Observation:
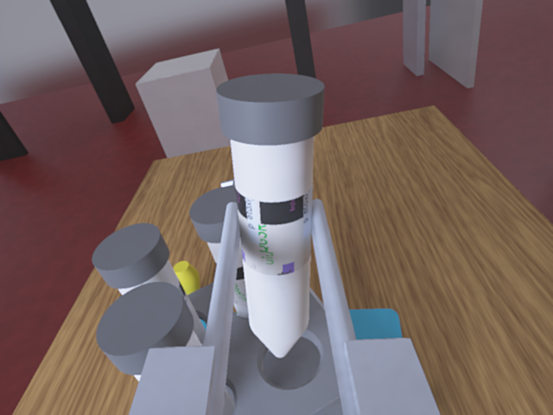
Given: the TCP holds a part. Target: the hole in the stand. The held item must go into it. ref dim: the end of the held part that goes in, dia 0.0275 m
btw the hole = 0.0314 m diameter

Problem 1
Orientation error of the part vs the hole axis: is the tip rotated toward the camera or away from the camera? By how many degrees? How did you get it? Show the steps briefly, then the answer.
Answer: Tip at (280, 351)
50 mm back along its center line: (277, 278)
If it were straight, that would be at (256, 284)
The difference has a component of 0.2 px away from the camera
At about 1.71 px/mm, that's 0.2 / 1.71 = 0.1 mm
Its tail end leans asin(0.1 / 50) = 0° that way
=> 0°
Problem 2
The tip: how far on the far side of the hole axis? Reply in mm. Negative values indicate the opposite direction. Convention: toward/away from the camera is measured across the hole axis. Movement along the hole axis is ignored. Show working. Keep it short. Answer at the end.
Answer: Tip at (280, 351), hole at (289, 356)
Gap along the axis ≈ 9.8 mm
Pushed straight in, it lands at (284, 362)
Its miss has a component of 3.4 px toward the camera
Scale that way ≈ 1.74 px/mm
Offset = 3.4 / 1.74 = 2.0 mm
=> -2.0
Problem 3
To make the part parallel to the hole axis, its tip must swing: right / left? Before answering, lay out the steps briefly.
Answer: Tip at (280, 351)
50 mm back along its center line: (277, 278)
If it were straight, that would be at (256, 284)
The difference has a component of 21.9 px right
At about 2.37 px/mm, that's 21.9 / 2.37 = 9.2 mm
Its tail end leans asin(9.2 / 50) = 11° that way, so its tip points left
=> Right
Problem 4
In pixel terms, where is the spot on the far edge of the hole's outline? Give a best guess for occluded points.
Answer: (281, 332)
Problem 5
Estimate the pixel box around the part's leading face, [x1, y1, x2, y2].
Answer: [273, 345, 287, 357]
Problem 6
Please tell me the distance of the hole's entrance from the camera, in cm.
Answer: 20.5 cm
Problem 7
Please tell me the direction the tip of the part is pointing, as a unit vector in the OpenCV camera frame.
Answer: [0.03, 0.84, 0.54]
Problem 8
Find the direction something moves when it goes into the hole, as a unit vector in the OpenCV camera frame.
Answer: [0.21, 0.79, 0.57]
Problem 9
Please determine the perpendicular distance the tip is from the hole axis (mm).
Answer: 4.4
